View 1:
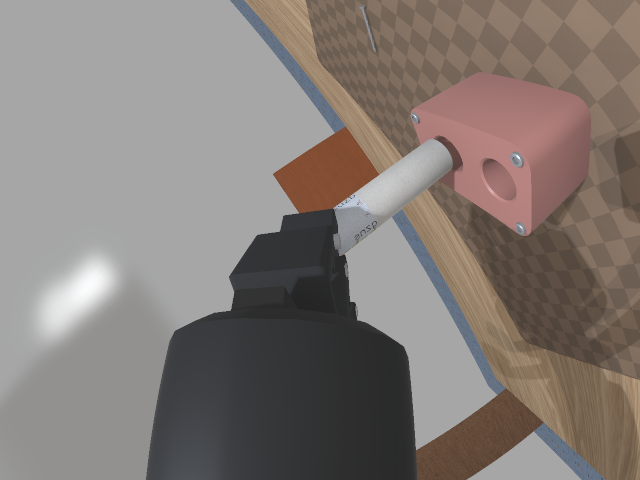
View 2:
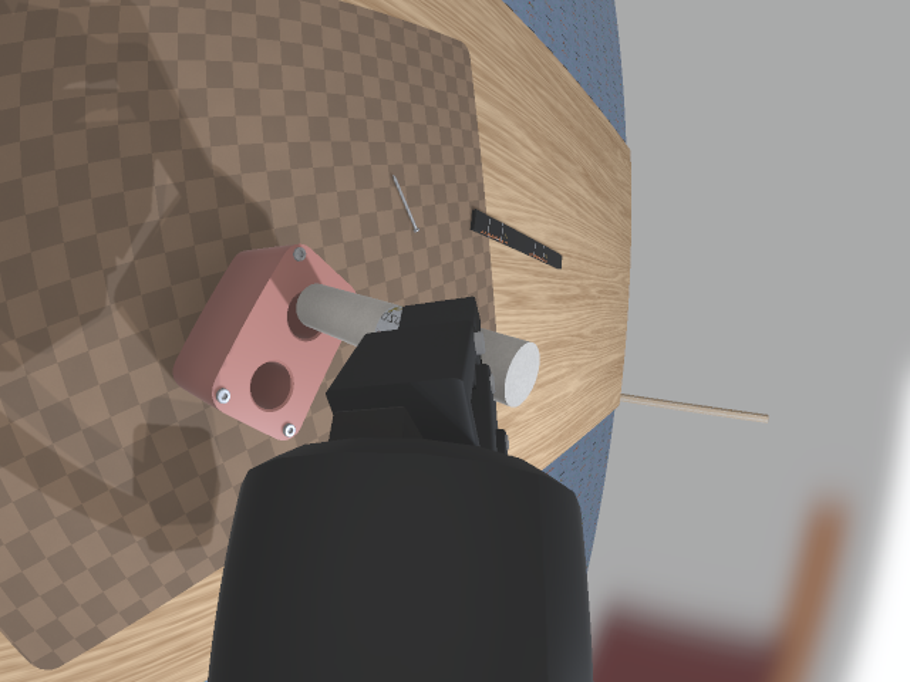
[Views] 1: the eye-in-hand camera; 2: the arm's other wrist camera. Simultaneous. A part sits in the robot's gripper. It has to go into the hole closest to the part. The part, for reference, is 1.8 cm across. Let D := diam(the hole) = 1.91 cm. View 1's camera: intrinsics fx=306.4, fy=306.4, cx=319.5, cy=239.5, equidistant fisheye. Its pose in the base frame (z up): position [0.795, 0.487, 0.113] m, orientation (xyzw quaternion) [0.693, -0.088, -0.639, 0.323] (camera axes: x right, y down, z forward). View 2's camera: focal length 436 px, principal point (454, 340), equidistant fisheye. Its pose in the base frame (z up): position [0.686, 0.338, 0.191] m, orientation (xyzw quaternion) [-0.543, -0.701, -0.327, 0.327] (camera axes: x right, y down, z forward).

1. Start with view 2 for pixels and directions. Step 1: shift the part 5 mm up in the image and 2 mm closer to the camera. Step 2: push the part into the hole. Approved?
No. That move goes the wrong way. Swing the part's back end 8 deg up in the image, pivoting on its tip. Move the part 5 mm down in the image and 2 mm closer to the camera. Then guide it straight in.
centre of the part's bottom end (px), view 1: (439, 154)
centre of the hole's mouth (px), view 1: (447, 155)
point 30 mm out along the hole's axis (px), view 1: (398, 188)
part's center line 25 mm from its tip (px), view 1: (403, 182)
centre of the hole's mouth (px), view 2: (307, 315)
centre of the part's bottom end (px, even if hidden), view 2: (313, 305)
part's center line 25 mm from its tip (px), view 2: (351, 317)
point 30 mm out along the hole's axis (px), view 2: (355, 321)
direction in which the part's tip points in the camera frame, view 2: [-0.78, -0.24, 0.58]
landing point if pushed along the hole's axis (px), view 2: (311, 304)
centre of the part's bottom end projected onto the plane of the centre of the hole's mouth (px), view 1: (441, 153)
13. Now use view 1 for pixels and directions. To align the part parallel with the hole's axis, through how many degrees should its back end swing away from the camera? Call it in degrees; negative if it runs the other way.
+8
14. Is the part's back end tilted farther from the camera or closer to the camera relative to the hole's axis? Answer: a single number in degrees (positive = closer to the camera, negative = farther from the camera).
+8
